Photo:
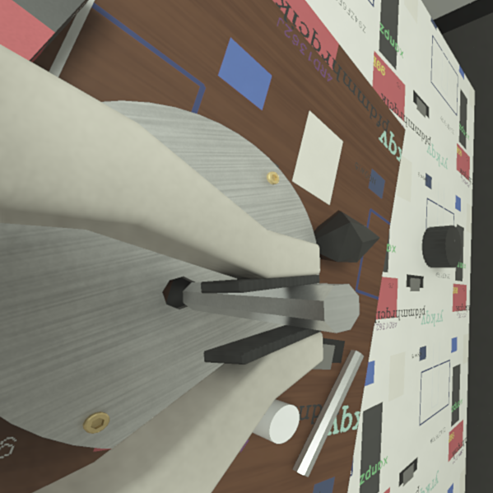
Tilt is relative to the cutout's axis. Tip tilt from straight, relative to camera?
6° away from the camera.
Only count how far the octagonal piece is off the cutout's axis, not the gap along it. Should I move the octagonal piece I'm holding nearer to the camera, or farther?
I should move it nearer.
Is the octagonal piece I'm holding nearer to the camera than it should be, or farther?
It's farther than it should be.
